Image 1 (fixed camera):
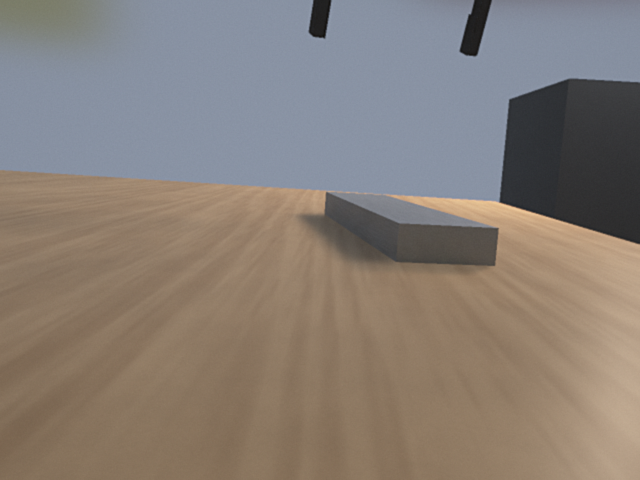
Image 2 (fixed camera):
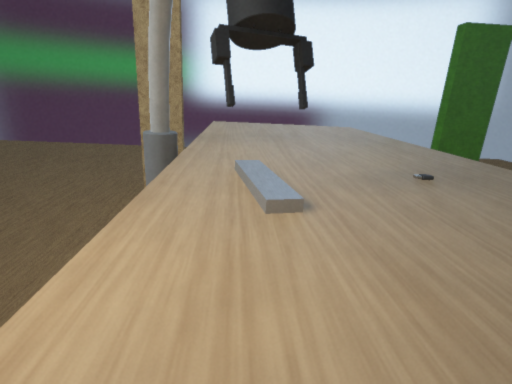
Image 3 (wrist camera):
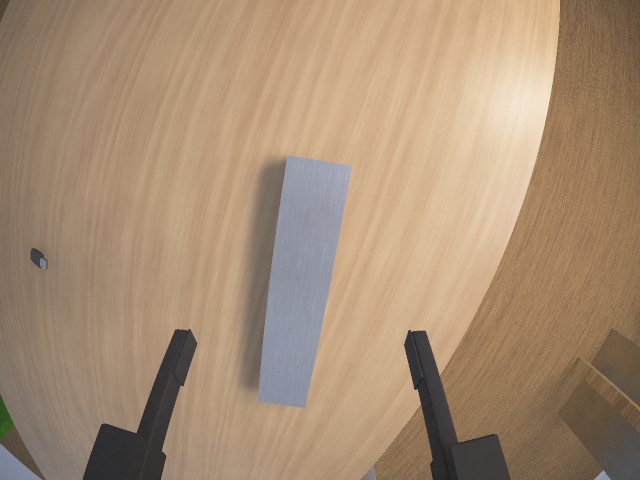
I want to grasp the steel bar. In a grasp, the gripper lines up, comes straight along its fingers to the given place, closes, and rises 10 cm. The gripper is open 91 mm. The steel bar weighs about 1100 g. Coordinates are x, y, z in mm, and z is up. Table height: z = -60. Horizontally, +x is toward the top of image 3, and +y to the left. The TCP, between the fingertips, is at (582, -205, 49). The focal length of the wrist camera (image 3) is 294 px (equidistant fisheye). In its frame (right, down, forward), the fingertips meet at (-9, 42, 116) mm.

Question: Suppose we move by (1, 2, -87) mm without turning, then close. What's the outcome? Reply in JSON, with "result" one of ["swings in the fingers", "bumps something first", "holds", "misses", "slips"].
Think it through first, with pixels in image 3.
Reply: Open fingertips: (239, 271) and (369, 270)
Their height above the table: 22 mm
Way in: clear.
Between the pads: nothing. They close 5 mm short of it.
Answer: {"result": "misses"}

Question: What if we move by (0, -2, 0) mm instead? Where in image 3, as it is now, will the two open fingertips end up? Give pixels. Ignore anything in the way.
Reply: (198, 336) and (410, 337)

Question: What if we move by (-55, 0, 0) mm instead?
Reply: (216, 421) and (390, 424)

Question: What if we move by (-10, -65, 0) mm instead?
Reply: (344, 361) and (521, 340)
